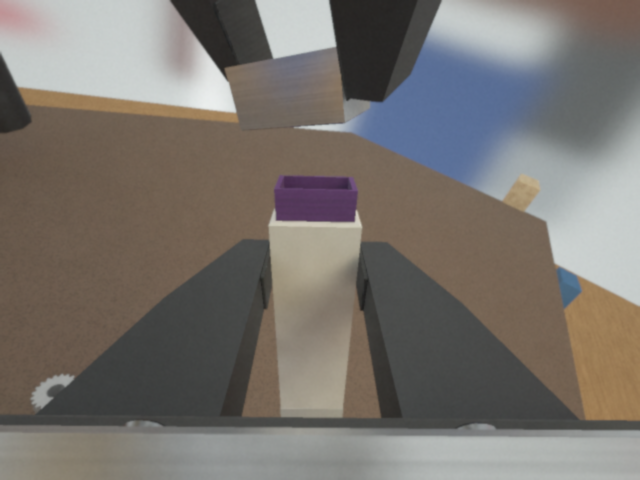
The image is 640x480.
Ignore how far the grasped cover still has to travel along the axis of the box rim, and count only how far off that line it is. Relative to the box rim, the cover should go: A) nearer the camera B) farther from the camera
A
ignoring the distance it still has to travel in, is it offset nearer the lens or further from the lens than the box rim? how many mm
further from the lens, 2.9 mm
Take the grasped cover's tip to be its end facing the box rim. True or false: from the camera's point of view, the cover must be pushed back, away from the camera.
False
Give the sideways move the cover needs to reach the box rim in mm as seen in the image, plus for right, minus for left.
+2.5 mm
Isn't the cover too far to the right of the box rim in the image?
No
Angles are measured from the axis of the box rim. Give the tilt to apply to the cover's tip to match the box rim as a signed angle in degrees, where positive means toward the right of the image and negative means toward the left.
-9°
